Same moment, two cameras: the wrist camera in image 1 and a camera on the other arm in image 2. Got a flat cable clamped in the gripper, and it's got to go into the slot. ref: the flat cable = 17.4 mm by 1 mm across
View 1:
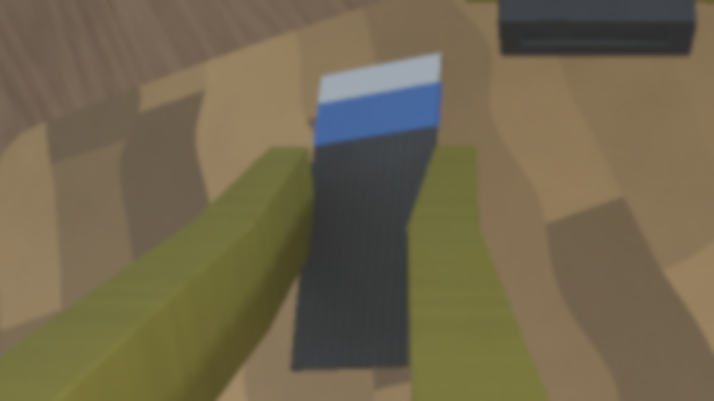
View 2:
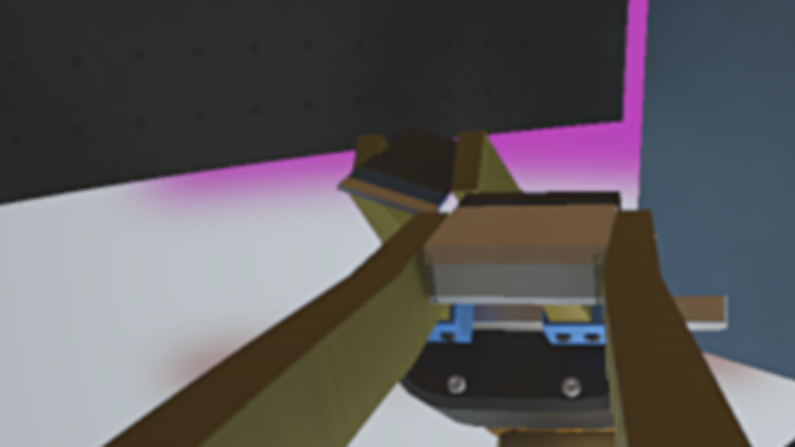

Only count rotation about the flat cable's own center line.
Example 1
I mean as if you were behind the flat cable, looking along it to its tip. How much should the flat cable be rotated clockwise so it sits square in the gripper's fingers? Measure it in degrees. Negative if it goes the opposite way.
+19
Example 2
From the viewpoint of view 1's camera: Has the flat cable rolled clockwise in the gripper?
no
